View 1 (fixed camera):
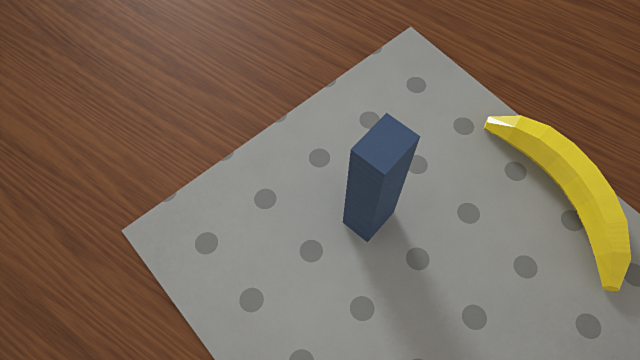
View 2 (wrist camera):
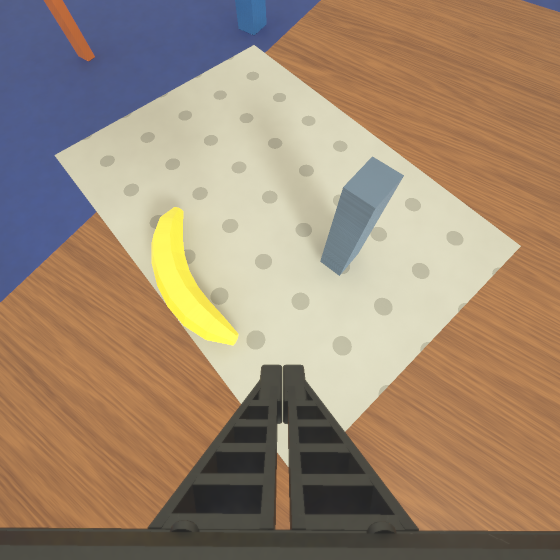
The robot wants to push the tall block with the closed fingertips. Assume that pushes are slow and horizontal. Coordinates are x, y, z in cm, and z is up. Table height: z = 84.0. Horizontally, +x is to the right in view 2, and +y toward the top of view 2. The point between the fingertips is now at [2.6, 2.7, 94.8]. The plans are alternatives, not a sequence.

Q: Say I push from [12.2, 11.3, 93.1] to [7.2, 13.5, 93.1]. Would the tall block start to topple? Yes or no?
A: Yes

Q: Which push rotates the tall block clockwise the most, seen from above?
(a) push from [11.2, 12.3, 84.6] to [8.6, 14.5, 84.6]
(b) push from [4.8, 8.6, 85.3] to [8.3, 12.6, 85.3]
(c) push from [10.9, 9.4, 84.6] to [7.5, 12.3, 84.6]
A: (c)

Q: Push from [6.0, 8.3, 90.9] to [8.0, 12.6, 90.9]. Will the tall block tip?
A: Yes

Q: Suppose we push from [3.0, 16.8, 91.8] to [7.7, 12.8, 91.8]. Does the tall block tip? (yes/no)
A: yes

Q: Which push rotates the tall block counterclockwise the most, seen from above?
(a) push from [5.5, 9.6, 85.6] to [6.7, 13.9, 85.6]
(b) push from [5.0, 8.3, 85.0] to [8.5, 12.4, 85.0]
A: (b)
